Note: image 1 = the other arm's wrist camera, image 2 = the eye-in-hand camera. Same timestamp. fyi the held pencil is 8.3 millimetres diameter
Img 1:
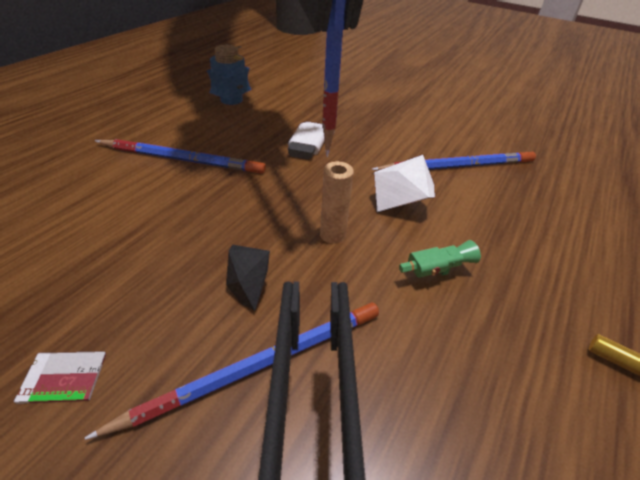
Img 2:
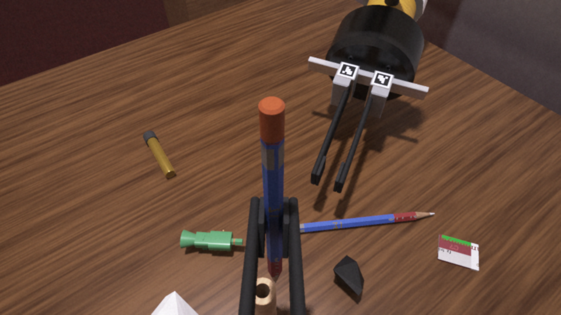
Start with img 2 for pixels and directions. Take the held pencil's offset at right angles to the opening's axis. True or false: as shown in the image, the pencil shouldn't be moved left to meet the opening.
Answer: False
